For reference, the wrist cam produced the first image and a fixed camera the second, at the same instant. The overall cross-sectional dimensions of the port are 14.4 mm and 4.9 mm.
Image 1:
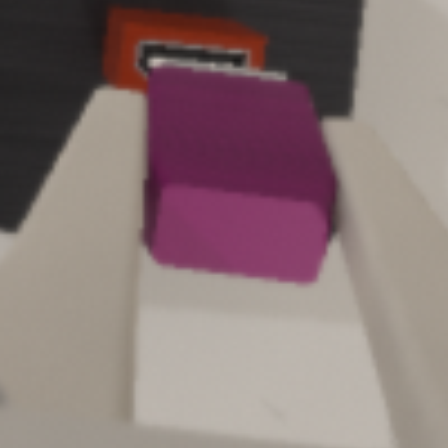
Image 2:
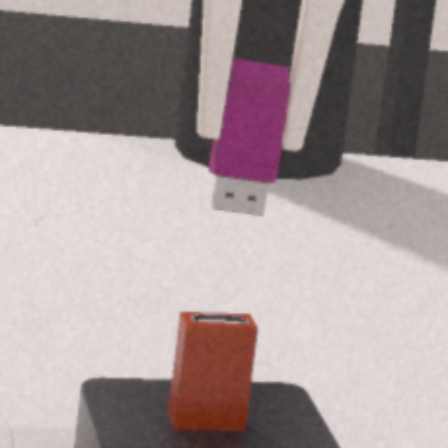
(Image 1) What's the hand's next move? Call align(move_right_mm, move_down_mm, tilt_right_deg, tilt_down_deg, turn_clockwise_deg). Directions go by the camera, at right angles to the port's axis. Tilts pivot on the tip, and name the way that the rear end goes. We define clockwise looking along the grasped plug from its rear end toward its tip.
align(0.6, 1.5, 6, -11, -1)

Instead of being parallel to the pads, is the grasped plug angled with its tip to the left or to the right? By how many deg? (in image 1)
0°
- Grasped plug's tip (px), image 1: x=221, y=84
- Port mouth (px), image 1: x=191, y=66
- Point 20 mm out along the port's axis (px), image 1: x=213, y=85
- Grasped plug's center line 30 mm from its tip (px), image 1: x=234, y=188
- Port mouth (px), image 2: x=219, y=318
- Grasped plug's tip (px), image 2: x=236, y=211
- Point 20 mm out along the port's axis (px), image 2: x=227, y=247
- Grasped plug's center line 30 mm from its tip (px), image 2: x=254, y=100
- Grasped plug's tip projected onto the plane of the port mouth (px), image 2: x=222, y=320
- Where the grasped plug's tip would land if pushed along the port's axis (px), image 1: x=187, y=55
